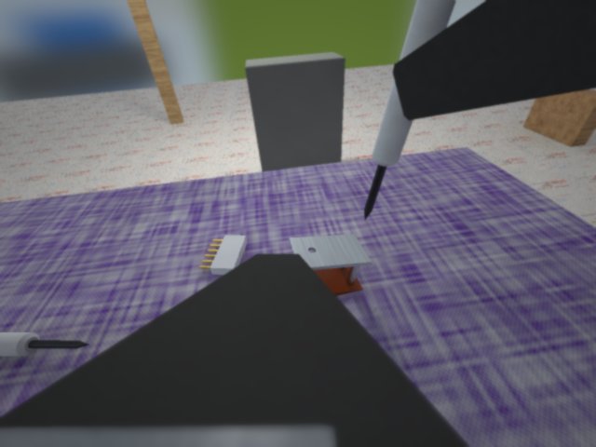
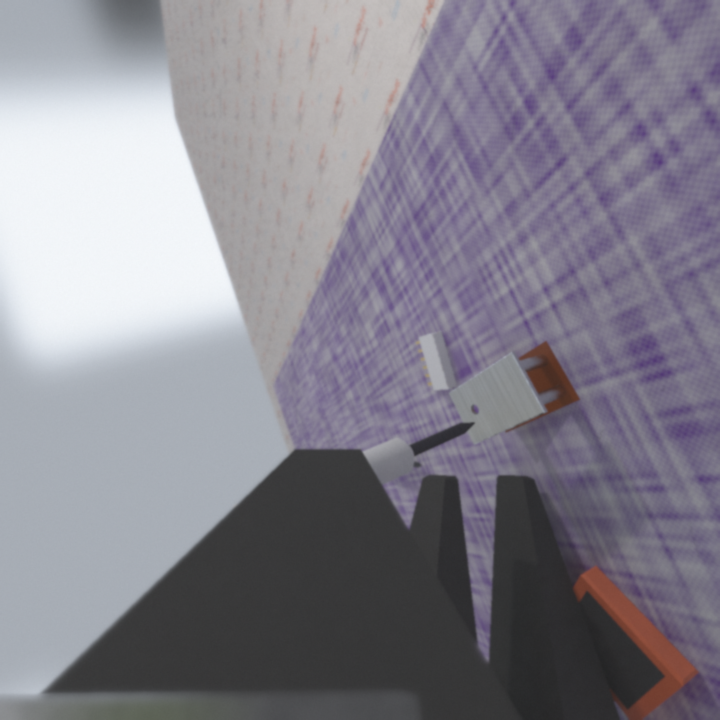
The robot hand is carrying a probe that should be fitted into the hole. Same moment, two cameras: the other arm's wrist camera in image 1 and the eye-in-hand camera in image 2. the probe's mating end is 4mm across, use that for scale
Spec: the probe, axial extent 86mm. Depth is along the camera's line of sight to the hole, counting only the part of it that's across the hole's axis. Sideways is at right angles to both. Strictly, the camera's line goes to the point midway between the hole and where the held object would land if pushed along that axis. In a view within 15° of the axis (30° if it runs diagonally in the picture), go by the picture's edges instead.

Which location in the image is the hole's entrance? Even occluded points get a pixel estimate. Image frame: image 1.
[312, 250]

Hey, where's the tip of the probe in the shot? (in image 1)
[365, 219]

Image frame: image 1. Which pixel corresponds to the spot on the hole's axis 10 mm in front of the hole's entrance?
[315, 235]

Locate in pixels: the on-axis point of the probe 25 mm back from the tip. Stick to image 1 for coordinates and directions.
[379, 174]

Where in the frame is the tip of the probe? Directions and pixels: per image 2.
[474, 422]

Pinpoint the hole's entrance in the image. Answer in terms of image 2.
[474, 409]

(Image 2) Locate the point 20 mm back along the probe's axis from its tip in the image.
[431, 441]

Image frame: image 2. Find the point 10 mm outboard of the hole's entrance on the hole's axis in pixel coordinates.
[458, 415]

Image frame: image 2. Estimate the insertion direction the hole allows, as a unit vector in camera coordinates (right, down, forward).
[0.83, -0.19, 0.53]

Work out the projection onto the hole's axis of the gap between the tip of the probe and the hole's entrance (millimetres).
24.3

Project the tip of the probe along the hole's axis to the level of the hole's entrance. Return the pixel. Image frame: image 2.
[518, 405]

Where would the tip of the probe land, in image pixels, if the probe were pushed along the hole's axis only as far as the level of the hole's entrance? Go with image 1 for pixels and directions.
[353, 255]

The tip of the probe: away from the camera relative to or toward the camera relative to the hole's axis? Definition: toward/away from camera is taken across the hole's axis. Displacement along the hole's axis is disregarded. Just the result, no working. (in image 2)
toward

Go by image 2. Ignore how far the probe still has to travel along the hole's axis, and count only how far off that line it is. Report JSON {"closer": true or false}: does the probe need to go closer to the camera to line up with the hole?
{"closer": false}

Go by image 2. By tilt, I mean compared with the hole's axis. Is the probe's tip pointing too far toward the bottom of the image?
No

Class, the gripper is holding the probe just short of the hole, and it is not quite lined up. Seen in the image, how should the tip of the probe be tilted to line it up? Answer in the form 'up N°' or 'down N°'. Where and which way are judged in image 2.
down 2.1°
